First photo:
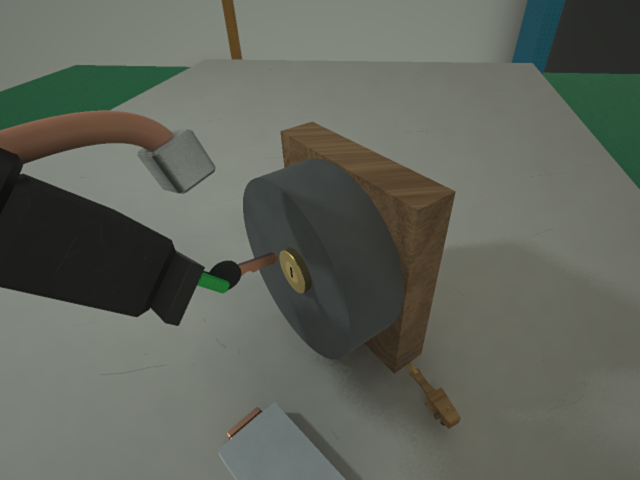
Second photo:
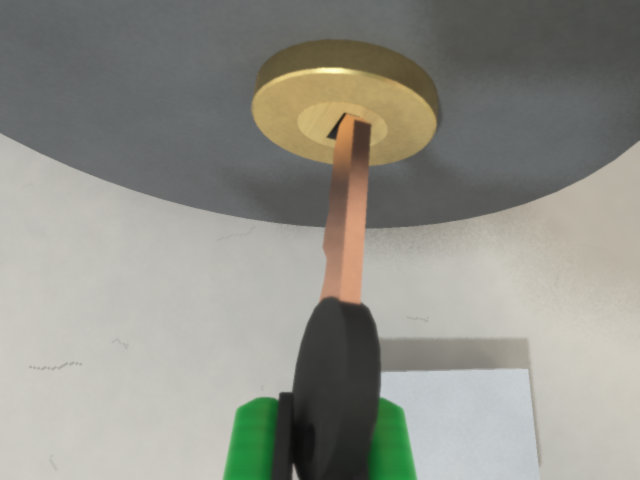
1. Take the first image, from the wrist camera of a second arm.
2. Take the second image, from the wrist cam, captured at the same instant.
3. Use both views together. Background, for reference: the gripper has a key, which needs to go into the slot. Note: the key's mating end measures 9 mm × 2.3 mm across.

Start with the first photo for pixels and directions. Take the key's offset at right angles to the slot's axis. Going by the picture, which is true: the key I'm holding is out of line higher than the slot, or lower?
higher
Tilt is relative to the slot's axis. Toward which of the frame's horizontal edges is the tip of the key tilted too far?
Toward the bottom edge
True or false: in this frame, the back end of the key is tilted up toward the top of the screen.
True
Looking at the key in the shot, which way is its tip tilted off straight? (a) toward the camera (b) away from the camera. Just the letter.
b
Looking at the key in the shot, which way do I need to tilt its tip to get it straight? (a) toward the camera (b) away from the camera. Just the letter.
a
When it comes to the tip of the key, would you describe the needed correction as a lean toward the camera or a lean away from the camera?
Toward
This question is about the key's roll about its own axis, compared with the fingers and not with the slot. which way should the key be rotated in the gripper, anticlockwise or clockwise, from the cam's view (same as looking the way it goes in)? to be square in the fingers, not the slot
anticlockwise
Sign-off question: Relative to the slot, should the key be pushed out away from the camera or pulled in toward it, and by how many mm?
Out away from the camera, 8 mm
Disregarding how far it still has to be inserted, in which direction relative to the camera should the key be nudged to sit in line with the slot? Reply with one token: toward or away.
away
